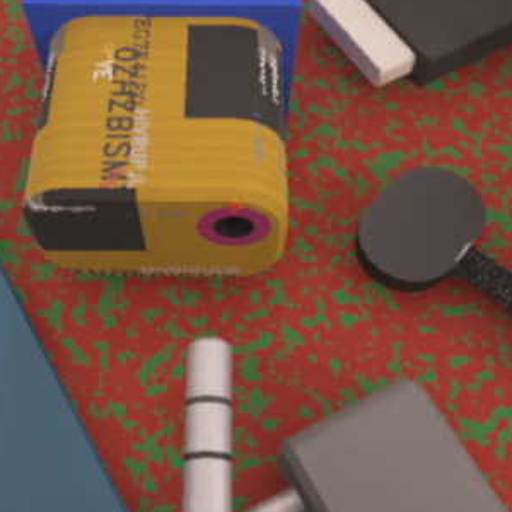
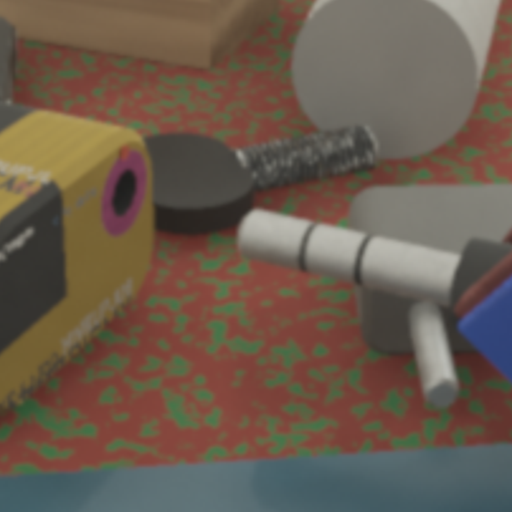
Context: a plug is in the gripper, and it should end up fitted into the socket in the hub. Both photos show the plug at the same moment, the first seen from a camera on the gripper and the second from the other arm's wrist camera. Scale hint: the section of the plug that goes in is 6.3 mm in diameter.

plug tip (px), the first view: (209, 342)
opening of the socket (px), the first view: (233, 227)
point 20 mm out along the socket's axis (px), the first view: (233, 343)
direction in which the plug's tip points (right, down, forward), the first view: [0.01, -0.90, 0.45]
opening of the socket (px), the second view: (124, 192)
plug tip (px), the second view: (245, 232)
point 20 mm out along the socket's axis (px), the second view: (257, 224)
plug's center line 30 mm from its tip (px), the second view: (466, 283)
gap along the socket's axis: 20.0 mm
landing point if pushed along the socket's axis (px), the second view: (110, 200)
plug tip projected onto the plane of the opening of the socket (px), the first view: (211, 225)
